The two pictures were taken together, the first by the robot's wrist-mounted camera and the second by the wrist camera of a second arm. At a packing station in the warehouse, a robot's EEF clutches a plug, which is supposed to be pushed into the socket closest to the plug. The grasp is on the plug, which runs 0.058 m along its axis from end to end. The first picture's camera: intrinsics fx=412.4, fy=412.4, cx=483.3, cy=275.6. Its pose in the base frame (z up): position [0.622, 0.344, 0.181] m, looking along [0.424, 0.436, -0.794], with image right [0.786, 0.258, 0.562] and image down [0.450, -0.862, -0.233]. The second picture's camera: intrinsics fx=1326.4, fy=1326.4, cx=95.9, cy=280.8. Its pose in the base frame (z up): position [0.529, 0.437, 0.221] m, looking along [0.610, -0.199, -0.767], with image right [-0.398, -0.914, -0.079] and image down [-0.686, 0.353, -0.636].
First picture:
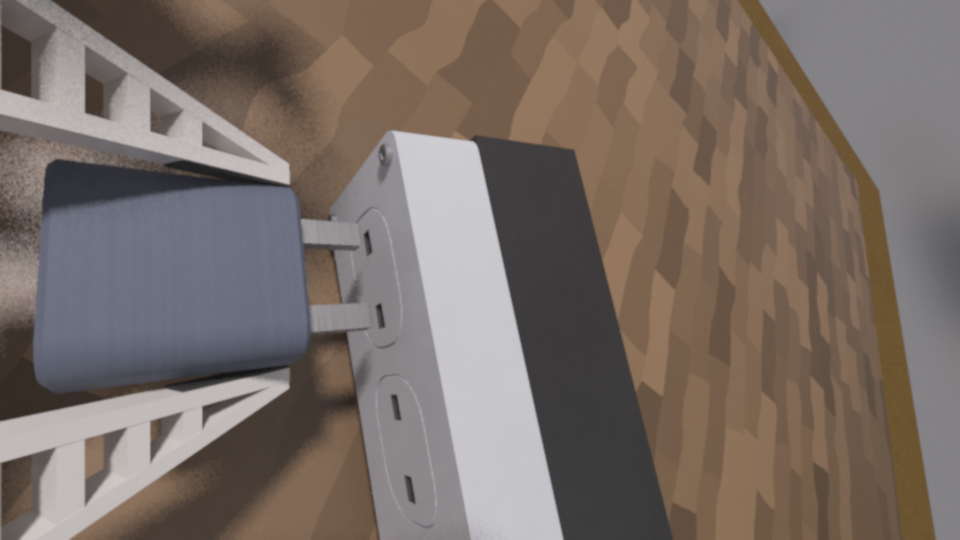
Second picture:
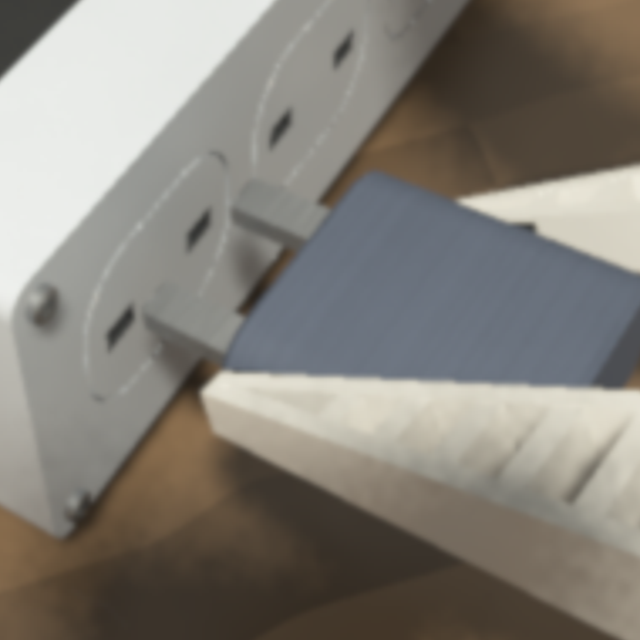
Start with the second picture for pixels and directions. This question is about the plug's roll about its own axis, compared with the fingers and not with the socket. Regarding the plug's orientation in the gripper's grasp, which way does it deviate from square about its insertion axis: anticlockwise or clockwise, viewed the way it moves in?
Anticlockwise
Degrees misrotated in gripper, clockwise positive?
-18°
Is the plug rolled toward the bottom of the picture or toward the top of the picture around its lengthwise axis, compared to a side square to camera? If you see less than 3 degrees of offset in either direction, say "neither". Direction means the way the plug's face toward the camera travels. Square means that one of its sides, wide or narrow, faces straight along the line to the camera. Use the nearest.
Up
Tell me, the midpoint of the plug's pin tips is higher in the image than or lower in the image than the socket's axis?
Higher
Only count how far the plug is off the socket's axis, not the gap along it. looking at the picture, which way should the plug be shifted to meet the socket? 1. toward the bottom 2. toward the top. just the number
1
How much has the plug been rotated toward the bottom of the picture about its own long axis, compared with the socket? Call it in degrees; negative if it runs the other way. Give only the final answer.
4
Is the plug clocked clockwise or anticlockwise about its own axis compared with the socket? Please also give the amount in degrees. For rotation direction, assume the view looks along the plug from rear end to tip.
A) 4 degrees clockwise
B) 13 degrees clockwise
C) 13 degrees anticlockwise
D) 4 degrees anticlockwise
D
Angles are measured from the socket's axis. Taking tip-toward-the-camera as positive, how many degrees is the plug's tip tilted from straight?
-6 degrees
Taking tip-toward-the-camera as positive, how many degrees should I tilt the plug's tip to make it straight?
6 degrees
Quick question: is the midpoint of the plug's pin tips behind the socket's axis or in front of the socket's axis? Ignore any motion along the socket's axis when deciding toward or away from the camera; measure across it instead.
In front
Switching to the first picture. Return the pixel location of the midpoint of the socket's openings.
(373, 279)
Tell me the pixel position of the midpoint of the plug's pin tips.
(363, 276)
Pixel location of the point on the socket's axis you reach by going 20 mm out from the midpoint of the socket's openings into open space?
(301, 285)
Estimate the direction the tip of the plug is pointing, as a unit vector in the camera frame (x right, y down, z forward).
[0.77, 0.00, 0.64]
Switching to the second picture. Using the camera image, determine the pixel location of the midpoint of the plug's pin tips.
(198, 250)
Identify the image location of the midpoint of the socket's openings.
(160, 277)
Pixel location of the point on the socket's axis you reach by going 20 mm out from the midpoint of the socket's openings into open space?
(277, 331)
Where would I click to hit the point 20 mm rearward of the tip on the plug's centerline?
(317, 305)
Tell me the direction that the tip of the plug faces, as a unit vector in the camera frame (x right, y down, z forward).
[-0.78, -0.39, 0.49]
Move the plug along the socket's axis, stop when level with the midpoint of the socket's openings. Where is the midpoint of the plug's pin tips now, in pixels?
(160, 233)
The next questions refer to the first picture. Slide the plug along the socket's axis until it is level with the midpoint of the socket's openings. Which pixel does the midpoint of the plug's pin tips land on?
(386, 274)
